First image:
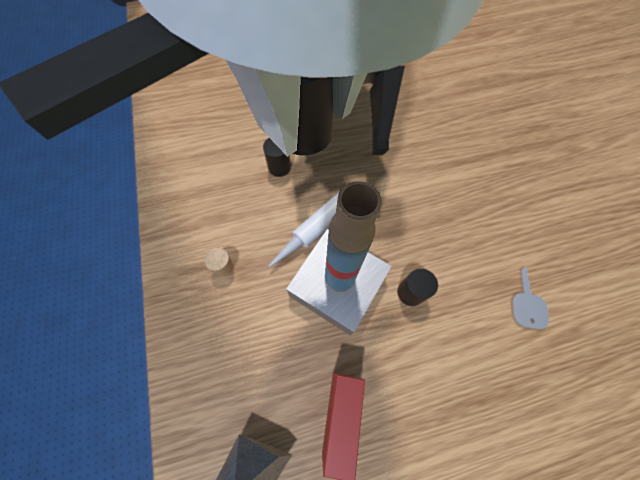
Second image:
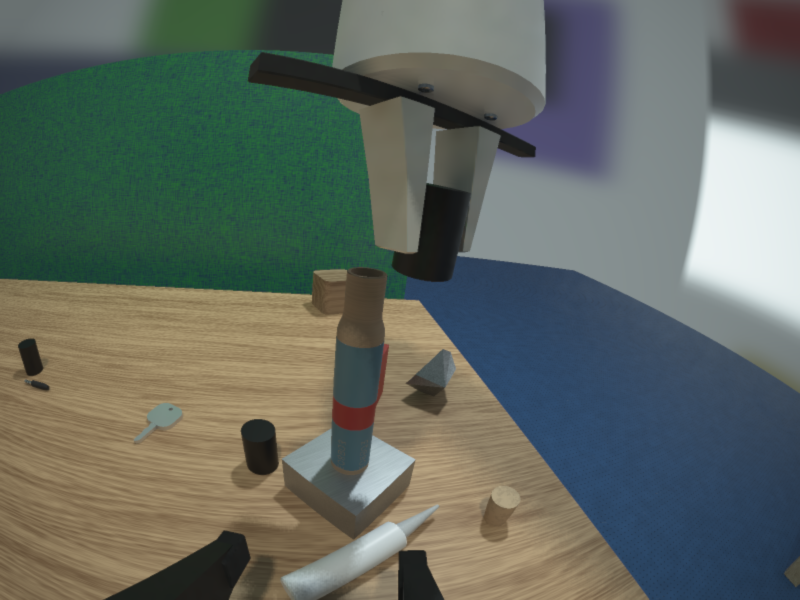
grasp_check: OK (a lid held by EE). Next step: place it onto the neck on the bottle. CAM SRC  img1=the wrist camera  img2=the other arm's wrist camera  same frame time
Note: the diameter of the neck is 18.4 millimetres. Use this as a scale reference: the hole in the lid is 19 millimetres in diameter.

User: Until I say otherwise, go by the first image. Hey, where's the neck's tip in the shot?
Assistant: (359, 199)

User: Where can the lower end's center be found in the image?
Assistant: (305, 134)

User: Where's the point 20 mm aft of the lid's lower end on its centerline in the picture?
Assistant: (300, 92)

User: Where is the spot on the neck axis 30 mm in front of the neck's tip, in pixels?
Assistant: (371, 153)

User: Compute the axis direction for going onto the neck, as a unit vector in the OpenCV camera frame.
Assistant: [-0.01, 0.38, 0.92]

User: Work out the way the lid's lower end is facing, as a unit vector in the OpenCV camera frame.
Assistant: [0.04, 0.43, 0.90]

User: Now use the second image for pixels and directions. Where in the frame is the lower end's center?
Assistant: (421, 271)

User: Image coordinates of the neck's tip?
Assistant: (367, 272)

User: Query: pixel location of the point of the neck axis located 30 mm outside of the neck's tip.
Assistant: (375, 206)

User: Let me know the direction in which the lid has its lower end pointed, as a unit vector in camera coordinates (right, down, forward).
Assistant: [-0.18, 0.91, 0.37]

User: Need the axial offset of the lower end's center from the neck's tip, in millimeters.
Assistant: 10.1 mm

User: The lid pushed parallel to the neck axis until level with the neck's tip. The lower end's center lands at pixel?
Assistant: (417, 296)

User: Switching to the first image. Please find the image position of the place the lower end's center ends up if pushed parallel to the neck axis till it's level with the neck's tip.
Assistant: (305, 150)

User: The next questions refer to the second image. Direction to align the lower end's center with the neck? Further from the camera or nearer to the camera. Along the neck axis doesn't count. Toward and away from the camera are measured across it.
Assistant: Further

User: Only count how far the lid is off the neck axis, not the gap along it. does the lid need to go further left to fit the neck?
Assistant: yes

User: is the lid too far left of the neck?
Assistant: no

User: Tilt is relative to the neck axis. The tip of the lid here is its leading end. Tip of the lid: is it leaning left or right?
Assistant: Left.

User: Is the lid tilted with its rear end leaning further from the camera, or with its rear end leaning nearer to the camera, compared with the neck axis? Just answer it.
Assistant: Nearer
